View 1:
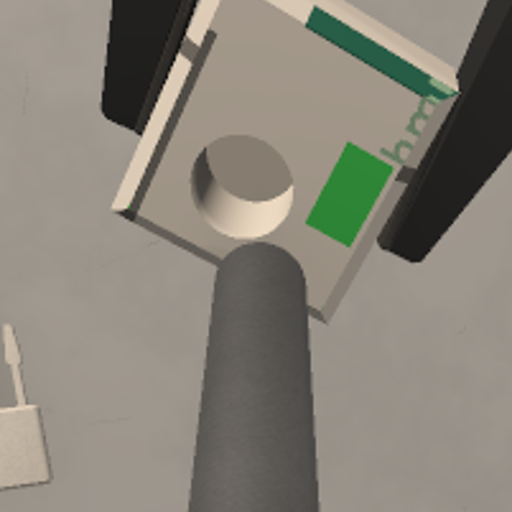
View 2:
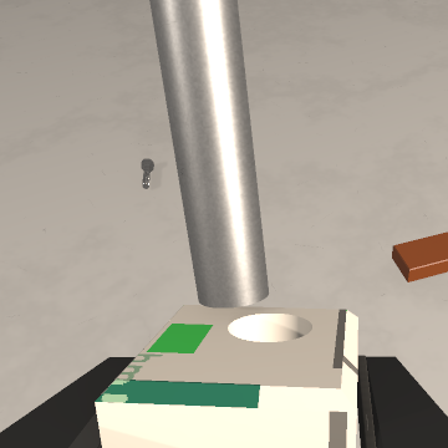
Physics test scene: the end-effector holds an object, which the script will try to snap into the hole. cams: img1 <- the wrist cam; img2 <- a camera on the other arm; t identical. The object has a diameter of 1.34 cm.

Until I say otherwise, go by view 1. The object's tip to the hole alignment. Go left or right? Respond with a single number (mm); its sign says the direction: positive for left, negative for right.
6.6
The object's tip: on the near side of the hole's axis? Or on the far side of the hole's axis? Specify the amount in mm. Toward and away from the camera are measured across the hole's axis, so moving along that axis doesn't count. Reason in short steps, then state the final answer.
View 1: leading end at [260, 287], hole at [242, 187]
View 2: leading end at [233, 296], hole at [270, 326]
Let g be the gap along the axis, d the offset away from view 1's camera, and s the offset to the right in view 1
s ≈ 6.6 mm
In view 1 it looks 11.9 mm out along the axis: 0.3 g + 0.95 d - 0.06 s = 11.9
In view 2 it looks 5.9 mm out along the axis: 0.94 g + 0.34 d - 0.01 s = 5.9
Solving: g = 1.9 mm, d = 12.3 mm
=> 12.3 mm to the far side
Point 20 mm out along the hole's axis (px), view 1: [225, 233]
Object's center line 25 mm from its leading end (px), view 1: [258, 357]
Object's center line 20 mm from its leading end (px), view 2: [219, 187]
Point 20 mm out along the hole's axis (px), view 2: [267, 208]
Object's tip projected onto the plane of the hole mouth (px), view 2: [234, 305]
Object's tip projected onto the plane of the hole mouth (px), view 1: [261, 282]
